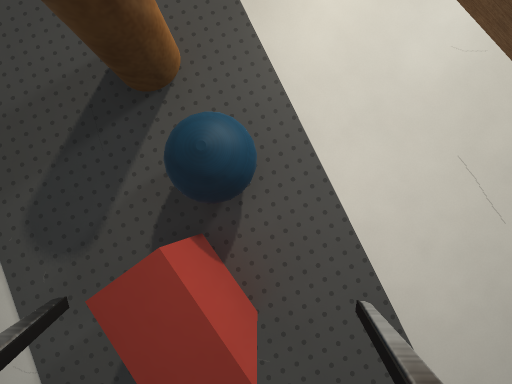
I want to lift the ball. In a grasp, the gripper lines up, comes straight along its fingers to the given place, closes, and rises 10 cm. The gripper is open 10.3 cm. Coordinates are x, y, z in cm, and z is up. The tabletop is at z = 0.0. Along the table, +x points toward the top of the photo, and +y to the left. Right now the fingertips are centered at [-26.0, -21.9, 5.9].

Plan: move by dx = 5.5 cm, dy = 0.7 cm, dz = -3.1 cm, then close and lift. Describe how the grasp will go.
It's held firmly, and lifts cleanly.
